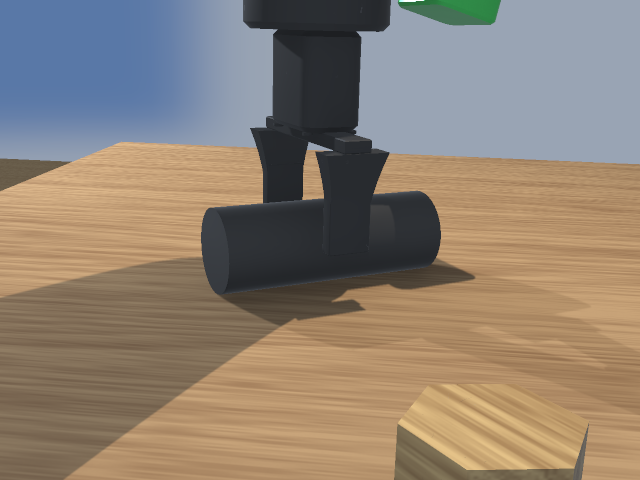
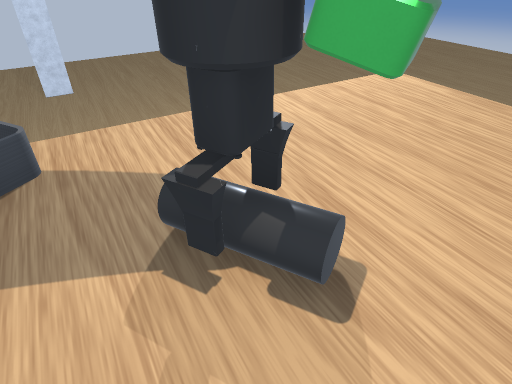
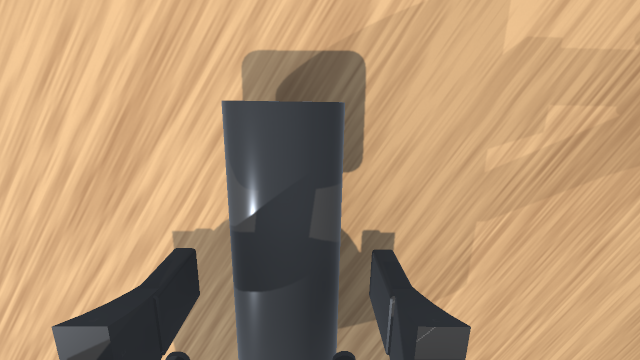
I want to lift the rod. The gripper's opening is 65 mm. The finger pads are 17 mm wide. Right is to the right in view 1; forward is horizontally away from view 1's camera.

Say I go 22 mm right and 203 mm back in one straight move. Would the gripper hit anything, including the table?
Yes.
